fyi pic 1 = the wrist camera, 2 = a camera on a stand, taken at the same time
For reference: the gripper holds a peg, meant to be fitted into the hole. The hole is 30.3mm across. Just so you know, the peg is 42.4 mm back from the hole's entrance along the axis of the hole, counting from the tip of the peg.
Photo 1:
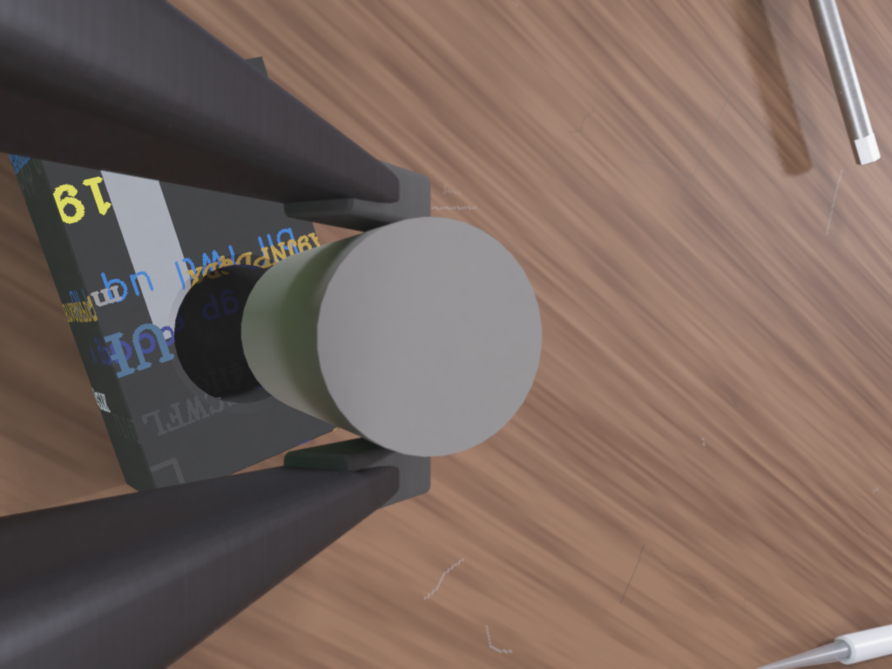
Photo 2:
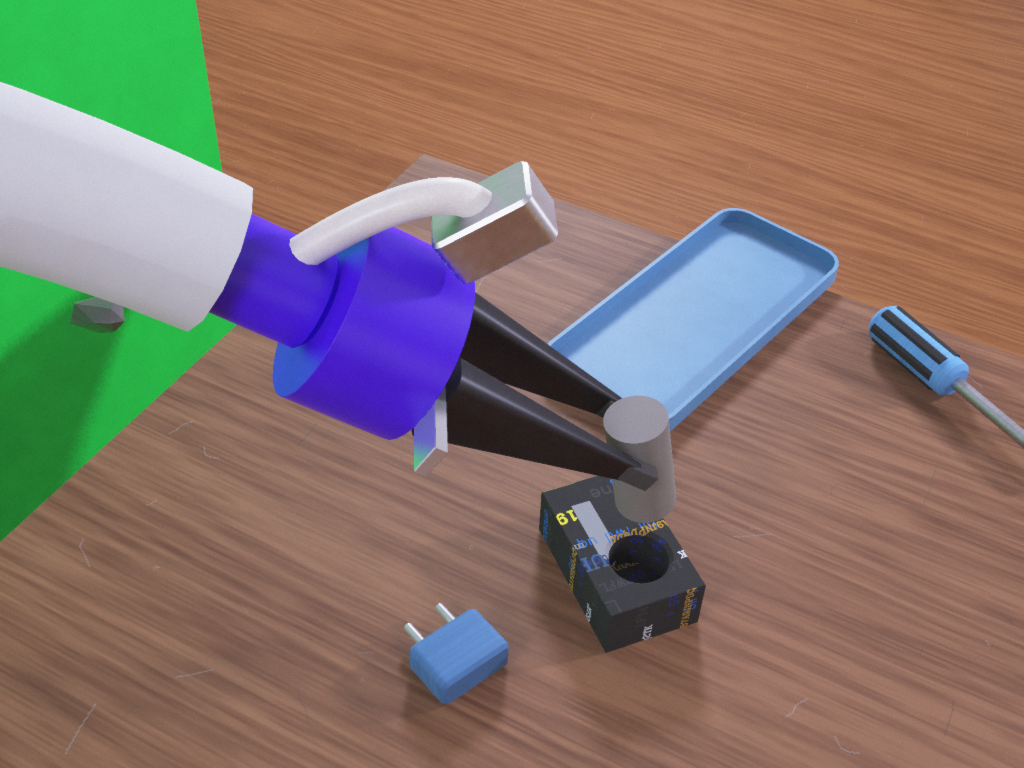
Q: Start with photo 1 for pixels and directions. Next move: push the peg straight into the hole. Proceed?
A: No. Tilt the peg's tail end 10 degrees away from the camera, pivoting on its tip. Move the peg 0.7 mm down in the image and 1.1 mm away from the camera. Then guide it straight in.
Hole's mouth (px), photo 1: [247, 333]
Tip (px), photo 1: [323, 330]
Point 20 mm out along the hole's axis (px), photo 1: [281, 334]
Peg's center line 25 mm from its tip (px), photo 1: [363, 333]
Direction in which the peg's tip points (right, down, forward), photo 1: [-0.36, -0.02, 0.93]
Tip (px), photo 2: [645, 498]
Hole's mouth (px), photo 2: [639, 556]
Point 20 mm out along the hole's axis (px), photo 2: [643, 530]
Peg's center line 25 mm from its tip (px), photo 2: [641, 464]
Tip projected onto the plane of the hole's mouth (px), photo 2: [636, 555]
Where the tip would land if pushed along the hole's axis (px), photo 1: [242, 330]
